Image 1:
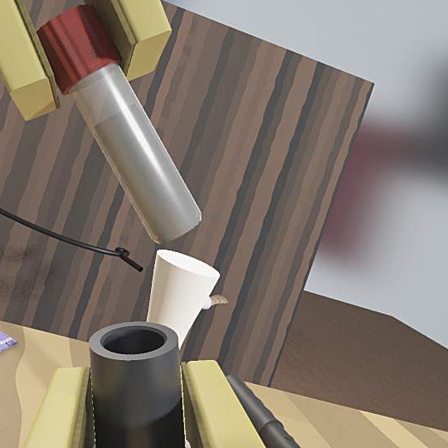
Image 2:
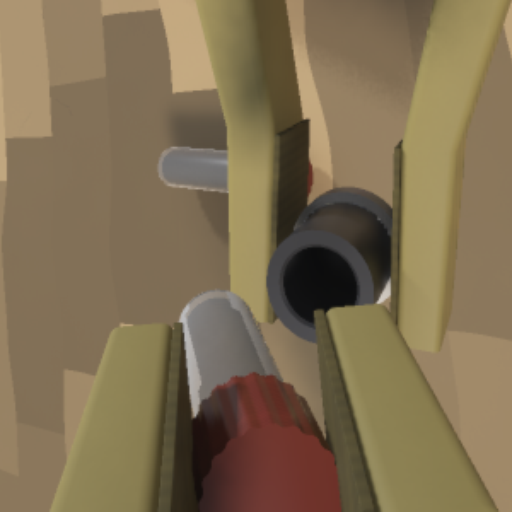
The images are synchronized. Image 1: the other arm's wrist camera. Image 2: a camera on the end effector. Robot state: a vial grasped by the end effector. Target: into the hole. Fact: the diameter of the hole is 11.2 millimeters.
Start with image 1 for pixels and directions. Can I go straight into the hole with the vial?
Not yet. Swing the vial's back end 25° right and 2° away from the camera, pivoting on its tip. Shift the vial 9.5 mm left and 2.0 mm towards the camera. Then guide it straight in.
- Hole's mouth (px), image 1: (133, 339)
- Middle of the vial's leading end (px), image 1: (178, 229)
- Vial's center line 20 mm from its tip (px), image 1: (125, 134)
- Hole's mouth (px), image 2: (319, 286)
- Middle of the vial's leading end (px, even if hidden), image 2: (216, 328)
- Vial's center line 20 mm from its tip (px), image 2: (236, 391)
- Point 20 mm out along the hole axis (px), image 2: (284, 331)
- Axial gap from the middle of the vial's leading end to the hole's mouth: 18.9 mm
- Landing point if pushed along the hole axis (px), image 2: (256, 287)
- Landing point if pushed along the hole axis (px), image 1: (185, 332)
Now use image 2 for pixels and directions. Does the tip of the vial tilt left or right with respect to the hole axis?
Left
